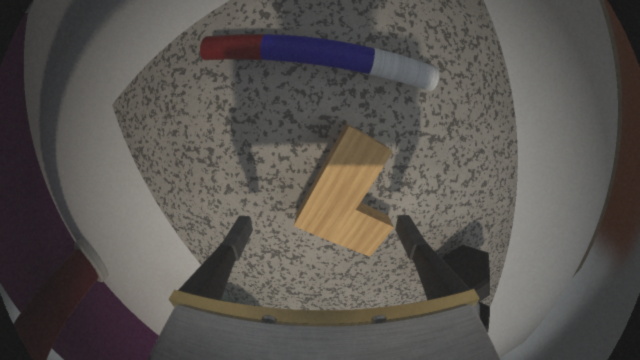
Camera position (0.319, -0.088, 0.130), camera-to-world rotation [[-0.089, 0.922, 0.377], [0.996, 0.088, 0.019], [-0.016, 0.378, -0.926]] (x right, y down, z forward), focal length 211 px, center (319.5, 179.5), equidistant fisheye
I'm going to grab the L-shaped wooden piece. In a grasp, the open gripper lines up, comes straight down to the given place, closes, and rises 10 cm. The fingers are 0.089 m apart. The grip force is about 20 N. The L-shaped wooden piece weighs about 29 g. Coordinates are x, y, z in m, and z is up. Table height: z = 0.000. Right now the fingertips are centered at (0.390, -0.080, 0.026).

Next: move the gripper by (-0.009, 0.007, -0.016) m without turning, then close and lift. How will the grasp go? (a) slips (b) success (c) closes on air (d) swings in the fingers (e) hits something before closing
b
